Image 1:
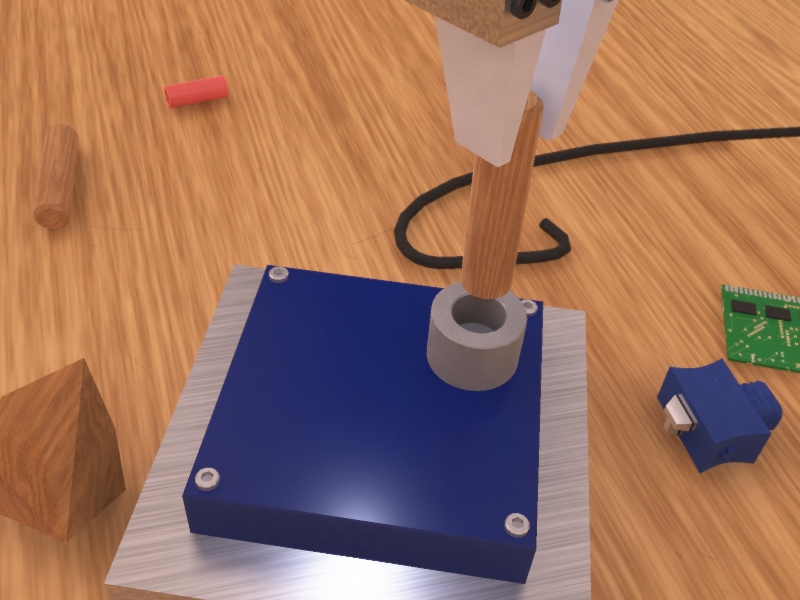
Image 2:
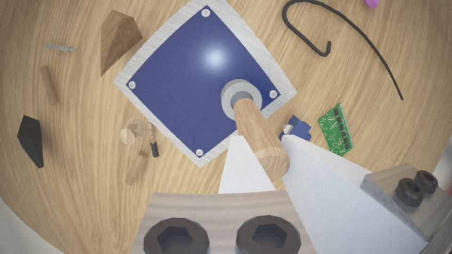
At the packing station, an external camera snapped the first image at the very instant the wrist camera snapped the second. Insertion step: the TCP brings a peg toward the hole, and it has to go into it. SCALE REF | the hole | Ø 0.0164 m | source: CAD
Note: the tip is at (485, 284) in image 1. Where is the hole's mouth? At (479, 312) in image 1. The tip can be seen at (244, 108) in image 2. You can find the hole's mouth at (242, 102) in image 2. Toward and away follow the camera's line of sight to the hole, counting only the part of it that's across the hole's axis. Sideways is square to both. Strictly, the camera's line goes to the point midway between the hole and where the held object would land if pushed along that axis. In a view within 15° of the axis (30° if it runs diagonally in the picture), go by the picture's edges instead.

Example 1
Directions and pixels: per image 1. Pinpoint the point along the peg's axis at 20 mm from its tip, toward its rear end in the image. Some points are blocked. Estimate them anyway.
(493, 233)

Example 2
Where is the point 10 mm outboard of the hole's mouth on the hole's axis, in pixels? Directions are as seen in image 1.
(483, 288)

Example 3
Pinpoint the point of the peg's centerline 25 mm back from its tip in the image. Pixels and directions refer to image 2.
(251, 123)

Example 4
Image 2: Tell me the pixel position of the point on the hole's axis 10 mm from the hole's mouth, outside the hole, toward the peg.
(244, 106)

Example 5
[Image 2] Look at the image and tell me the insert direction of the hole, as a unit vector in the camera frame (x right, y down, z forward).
[-0.06, -0.39, 0.92]

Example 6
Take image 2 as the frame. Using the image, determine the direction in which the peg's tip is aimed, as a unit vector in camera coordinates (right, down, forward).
[-0.02, -0.40, 0.92]

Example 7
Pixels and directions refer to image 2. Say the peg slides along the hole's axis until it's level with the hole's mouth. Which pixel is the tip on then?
(242, 103)

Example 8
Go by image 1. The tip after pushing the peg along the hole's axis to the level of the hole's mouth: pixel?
(480, 313)
